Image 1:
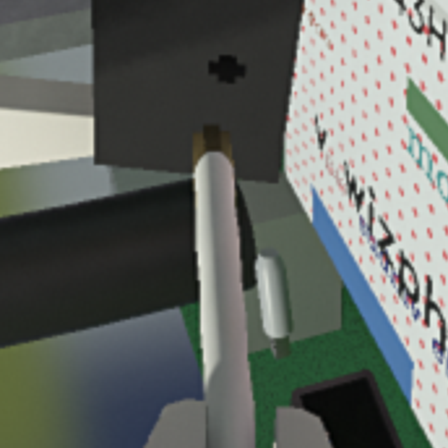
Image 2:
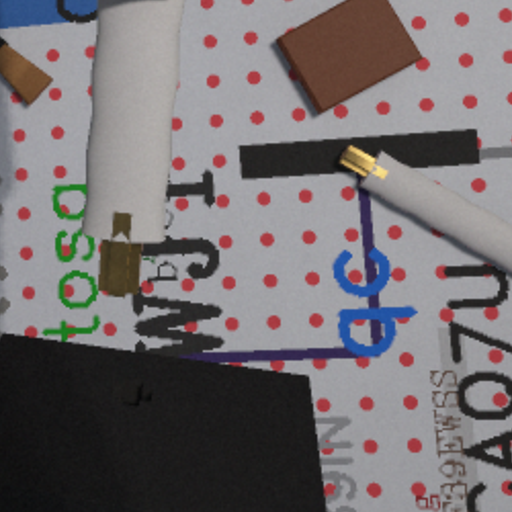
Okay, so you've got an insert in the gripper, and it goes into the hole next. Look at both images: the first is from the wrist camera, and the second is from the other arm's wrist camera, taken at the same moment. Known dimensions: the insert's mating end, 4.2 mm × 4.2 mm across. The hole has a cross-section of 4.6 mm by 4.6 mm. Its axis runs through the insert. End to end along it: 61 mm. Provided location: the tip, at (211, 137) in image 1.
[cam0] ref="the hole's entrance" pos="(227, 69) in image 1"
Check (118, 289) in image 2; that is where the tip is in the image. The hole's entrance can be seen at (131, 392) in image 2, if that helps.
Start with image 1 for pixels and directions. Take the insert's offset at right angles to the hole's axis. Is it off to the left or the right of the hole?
left

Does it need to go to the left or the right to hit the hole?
right

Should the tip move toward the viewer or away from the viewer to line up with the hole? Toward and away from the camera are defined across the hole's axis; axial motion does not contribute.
Away

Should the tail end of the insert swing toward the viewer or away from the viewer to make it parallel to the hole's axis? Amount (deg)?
Toward, 1°

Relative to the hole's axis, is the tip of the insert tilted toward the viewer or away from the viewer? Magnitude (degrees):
Toward, 1°

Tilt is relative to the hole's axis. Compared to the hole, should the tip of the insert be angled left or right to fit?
Right.

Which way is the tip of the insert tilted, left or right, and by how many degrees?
Left, 7 degrees
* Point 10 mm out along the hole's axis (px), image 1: (222, 128)
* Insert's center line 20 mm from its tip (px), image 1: (221, 297)
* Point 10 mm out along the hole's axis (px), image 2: (135, 313)
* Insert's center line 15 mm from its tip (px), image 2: (128, 150)
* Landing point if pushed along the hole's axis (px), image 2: (113, 395)
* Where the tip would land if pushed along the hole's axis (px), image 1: (218, 57)

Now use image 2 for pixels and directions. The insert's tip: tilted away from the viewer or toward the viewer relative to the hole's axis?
Toward
